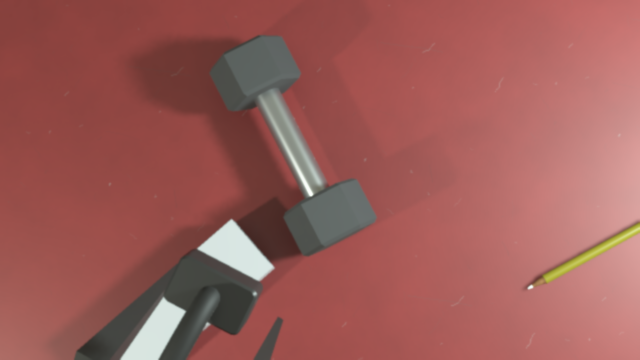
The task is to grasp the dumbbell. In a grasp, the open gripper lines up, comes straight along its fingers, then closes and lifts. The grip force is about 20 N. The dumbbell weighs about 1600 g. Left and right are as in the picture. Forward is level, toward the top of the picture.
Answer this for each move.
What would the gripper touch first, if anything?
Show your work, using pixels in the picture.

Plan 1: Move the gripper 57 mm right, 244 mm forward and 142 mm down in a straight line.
Path of the gripper's tip: (229, 293) to (310, 22)
Height above the table: 148 mm to 7 mm
After 176 mm, a finger hits the dumbbell at (242, 91).
Answer: The dumbbell
